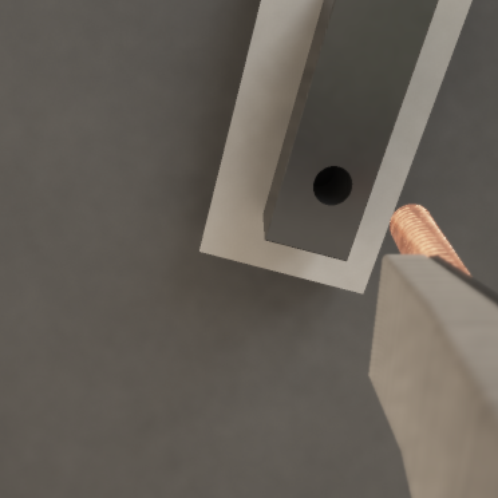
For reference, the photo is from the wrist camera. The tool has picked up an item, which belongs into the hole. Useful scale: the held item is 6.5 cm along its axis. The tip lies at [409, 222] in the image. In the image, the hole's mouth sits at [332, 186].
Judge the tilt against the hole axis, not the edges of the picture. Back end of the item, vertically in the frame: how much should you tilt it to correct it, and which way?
10°, up
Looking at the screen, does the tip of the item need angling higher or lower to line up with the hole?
Lower
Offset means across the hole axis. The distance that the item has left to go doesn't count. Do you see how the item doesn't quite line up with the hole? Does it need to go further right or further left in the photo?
It needs to go further left.
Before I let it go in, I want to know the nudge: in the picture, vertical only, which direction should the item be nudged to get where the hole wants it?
Up
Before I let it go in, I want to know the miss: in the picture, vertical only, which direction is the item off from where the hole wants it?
Down
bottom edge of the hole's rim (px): [331, 205]
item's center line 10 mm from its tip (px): [418, 237]
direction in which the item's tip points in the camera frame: [0.10, -0.52, 0.85]
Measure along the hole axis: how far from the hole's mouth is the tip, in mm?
Can't tell exactly from nearly end-on: about 23 to 42 mm. A look from the side would help.
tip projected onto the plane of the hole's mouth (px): [384, 202]
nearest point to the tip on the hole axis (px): [347, 202]
